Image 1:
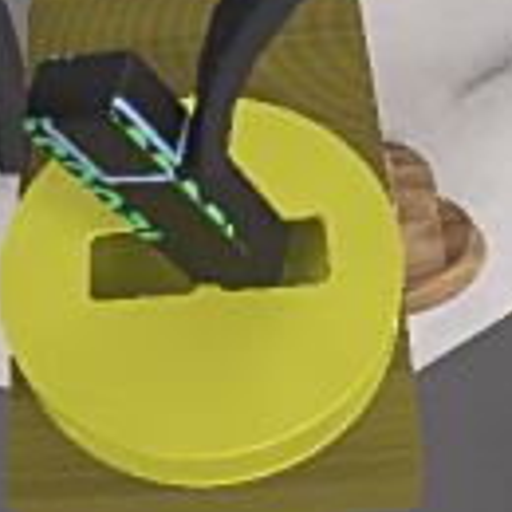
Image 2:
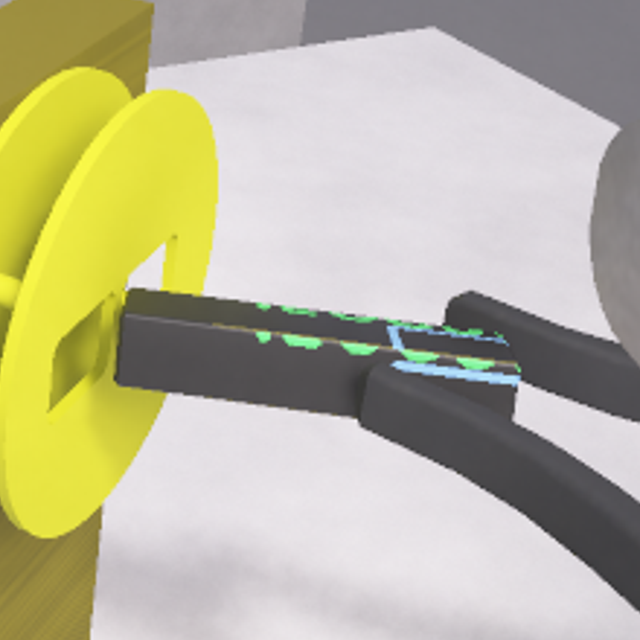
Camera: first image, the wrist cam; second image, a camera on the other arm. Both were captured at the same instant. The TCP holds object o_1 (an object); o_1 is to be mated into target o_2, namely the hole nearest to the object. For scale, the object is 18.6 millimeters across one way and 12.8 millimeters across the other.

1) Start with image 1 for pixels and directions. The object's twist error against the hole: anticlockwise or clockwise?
The twist error is clockwise.

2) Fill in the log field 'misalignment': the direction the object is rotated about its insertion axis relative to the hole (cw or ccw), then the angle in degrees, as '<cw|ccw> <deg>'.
cw 16
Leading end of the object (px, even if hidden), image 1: [244, 257]
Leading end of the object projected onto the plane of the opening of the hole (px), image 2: [97, 326]
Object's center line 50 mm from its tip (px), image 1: [114, 126]

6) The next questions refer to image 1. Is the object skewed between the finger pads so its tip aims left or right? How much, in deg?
Right, 30°

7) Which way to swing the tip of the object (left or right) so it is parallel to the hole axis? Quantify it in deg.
Left, 21°
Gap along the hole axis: 4.3 mm
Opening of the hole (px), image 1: [270, 250]
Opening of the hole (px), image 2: [82, 358]
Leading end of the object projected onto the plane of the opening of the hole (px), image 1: [245, 268]
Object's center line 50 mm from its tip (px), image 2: [426, 374]
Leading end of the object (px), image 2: [120, 334]

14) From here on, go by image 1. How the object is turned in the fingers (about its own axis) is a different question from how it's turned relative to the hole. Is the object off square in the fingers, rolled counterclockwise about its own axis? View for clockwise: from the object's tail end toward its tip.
No
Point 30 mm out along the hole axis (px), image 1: [262, 165]
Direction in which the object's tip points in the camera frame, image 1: [0.50, 0.34, 0.79]

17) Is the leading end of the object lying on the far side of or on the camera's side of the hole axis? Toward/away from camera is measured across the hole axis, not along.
Camera's side

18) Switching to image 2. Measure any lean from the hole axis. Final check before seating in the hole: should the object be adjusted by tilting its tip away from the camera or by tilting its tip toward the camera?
It should be adjusted by tilting its tip 17° away from the camera.

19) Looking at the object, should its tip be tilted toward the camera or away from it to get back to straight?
away

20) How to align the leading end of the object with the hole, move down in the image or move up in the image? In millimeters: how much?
Down, 6.0 mm

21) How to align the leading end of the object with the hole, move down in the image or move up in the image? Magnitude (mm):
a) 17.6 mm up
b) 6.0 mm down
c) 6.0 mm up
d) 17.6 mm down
b
